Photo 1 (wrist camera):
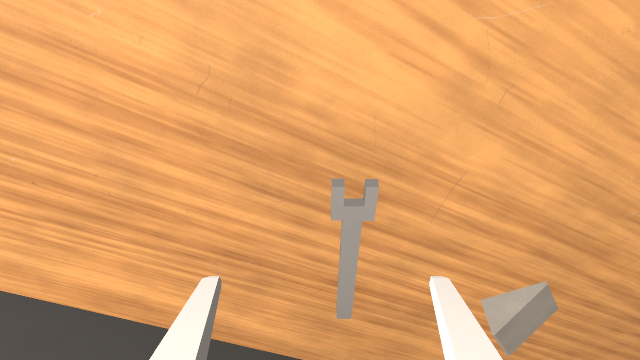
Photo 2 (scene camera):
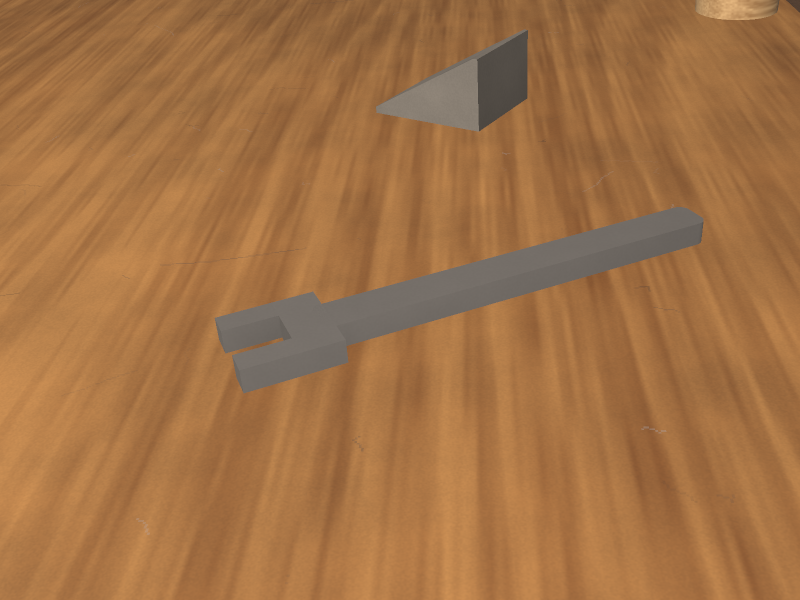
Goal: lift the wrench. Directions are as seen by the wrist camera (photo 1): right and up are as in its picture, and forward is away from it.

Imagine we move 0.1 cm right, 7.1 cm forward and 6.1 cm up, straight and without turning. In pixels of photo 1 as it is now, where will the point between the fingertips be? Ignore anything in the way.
(324, 125)

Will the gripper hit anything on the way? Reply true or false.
false

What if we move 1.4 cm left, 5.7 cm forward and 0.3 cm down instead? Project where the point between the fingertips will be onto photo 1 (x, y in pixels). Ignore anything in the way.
(293, 253)

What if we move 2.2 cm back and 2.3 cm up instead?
(326, 215)
